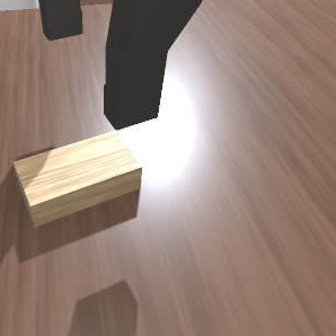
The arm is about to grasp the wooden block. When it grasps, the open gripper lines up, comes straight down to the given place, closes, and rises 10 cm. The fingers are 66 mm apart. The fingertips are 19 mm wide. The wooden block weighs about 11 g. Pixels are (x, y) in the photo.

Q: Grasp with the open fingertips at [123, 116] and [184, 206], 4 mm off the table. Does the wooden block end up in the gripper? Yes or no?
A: No
